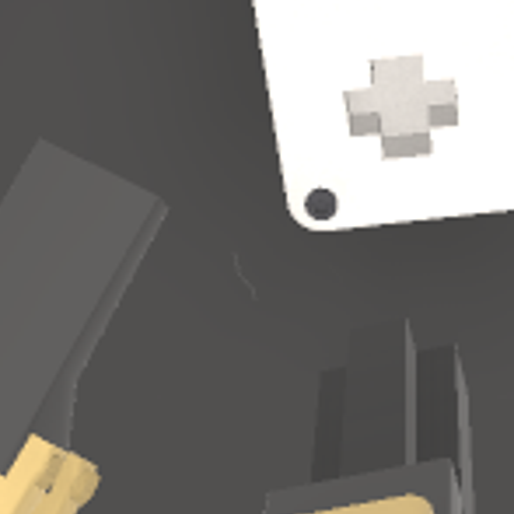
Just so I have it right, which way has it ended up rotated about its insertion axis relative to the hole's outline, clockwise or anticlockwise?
Anticlockwise
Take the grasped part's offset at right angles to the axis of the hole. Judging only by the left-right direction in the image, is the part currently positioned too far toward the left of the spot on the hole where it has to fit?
Yes
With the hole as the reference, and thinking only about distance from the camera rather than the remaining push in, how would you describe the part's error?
Further from the camera than the target
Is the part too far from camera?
Yes
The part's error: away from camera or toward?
Away from the camera.
